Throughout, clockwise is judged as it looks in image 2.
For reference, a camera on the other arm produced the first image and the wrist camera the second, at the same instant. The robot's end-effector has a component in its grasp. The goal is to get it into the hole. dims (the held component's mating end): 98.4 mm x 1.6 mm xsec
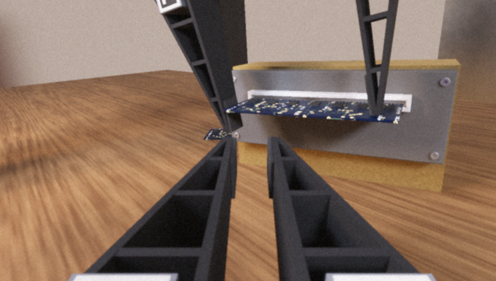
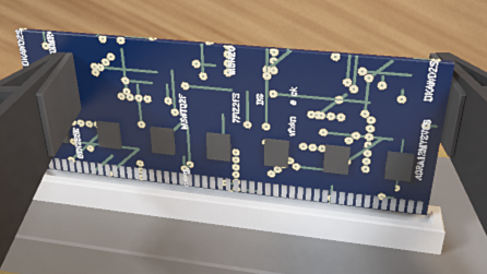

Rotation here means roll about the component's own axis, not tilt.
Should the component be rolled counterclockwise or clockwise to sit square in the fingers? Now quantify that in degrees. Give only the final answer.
counterclockwise, 11°
